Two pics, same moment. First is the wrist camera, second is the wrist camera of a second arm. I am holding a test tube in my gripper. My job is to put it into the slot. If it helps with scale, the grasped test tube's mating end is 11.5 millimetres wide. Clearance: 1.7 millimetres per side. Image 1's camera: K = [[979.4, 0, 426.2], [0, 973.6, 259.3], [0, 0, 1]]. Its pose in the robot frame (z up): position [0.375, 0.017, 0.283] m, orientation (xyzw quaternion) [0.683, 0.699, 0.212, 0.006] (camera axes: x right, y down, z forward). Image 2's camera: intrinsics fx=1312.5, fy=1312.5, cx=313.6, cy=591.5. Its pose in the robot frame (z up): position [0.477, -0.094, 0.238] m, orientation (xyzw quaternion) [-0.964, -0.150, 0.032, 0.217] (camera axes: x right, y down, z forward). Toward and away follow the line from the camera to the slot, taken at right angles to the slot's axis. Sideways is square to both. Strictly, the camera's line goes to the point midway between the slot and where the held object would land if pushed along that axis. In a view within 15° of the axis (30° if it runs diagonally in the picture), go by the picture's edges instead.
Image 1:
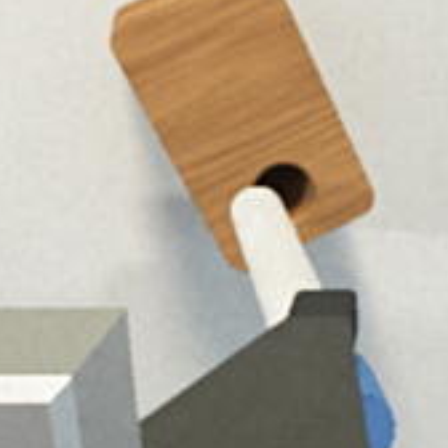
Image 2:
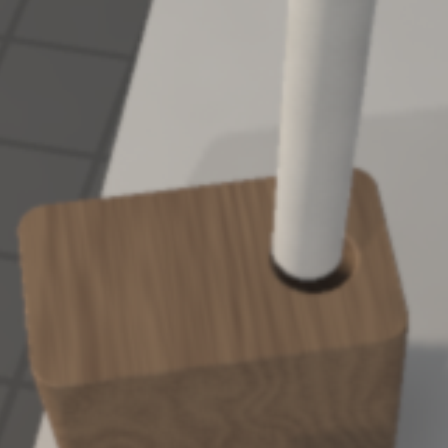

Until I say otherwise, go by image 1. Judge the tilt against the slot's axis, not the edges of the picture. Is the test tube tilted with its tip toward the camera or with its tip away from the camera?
It's tilted 4° with its tip toward the camera.
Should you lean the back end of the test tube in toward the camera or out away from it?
toward
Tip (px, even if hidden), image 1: [256, 210]
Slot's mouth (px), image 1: [284, 193]
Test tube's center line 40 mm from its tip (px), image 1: [283, 276]
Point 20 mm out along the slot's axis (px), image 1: [297, 215]
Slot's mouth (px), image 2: [314, 257]
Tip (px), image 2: [306, 253]
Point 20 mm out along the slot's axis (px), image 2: [314, 177]
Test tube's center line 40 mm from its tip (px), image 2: [325, 67]
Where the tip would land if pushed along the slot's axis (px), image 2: [306, 294]
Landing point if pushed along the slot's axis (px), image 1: [251, 198]
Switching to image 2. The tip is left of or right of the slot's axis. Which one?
Left
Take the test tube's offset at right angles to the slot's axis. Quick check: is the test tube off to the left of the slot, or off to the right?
It's off to the left.
